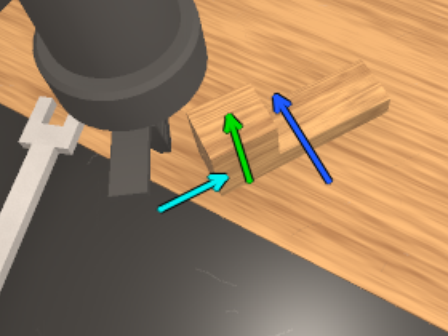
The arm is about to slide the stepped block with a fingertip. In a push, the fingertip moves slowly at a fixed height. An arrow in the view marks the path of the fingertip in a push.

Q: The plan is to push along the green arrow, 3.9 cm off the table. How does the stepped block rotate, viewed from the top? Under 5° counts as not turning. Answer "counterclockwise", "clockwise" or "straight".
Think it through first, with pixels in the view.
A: The push goes from [249, 180] to [229, 116].
In the view, it goes mostly up.
The center of mass is at [272, 127]. Projected to the push's height, it's at [271, 110].
The push's line passes left of the center of mass.
Pushing up, left of the center of mass, turns it clockwise.
Answer: clockwise
